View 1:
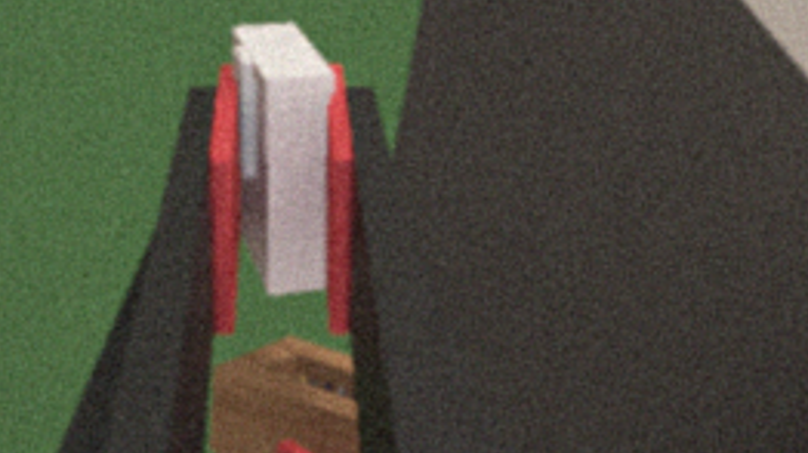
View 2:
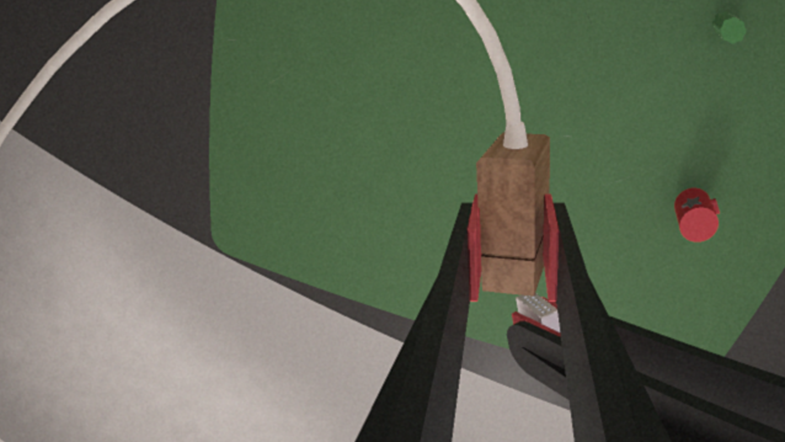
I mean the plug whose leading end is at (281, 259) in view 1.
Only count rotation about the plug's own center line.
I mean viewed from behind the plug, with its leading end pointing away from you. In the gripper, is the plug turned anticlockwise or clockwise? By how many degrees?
12.4 degrees anticlockwise
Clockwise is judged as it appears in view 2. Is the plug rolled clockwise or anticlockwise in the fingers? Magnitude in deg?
12.4 degrees clockwise
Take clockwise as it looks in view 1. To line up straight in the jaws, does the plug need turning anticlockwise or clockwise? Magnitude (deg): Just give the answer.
12.4 degrees clockwise
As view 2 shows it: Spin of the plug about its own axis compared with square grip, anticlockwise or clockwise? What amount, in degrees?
12.4 degrees clockwise
